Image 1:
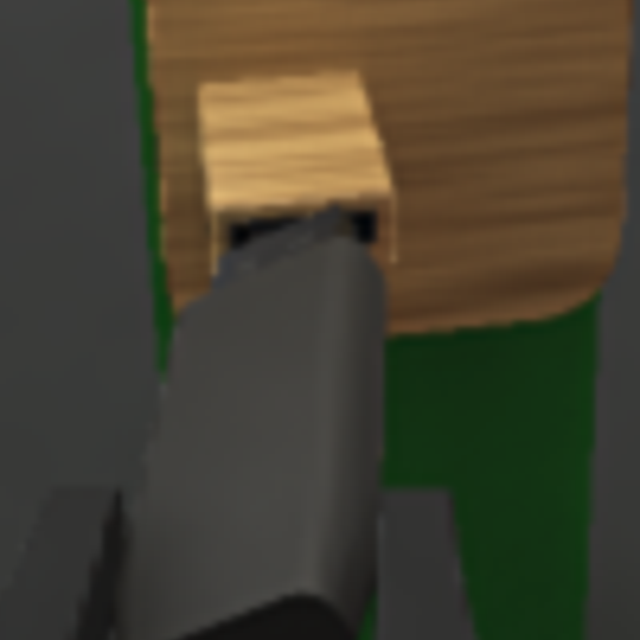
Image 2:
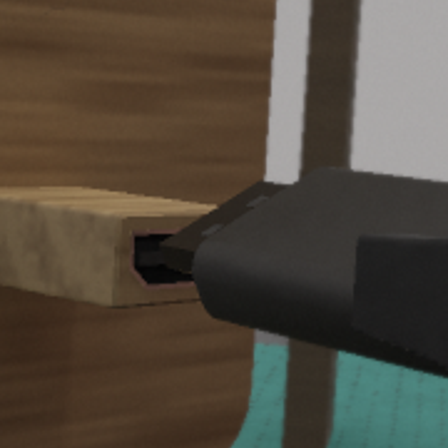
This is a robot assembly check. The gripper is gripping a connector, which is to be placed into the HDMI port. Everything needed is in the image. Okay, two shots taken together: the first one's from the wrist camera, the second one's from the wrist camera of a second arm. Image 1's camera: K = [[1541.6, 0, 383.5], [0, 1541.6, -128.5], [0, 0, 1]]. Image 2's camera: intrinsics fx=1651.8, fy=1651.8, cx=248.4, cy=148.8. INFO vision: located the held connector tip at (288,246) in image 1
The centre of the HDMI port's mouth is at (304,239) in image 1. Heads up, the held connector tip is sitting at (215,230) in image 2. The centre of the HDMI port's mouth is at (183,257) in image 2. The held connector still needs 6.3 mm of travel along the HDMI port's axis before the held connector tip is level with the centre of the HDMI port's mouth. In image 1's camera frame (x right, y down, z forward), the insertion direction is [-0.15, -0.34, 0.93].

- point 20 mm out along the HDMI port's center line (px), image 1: (326,361)
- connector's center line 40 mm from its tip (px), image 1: (248,552)
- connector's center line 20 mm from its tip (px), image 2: (346,255)
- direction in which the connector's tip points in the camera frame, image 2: [-0.62, -0.08, 0.78]
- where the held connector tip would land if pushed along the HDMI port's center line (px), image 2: (171,223)
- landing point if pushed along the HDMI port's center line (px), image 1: (282,211)
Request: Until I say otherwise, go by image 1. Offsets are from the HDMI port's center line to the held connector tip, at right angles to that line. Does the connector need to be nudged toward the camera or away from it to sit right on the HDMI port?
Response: Away from it
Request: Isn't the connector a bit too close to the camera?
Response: Yes
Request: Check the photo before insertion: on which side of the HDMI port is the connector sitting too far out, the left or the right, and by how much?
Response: The left, 1.7 mm
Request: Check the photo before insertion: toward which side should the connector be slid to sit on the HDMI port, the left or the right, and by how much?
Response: The right, 1.7 mm
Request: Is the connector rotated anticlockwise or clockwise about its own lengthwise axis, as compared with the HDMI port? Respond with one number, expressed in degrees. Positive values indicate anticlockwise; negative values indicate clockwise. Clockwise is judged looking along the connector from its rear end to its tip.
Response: 27
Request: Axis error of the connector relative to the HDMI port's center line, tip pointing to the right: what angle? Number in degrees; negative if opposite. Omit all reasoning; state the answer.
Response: 10
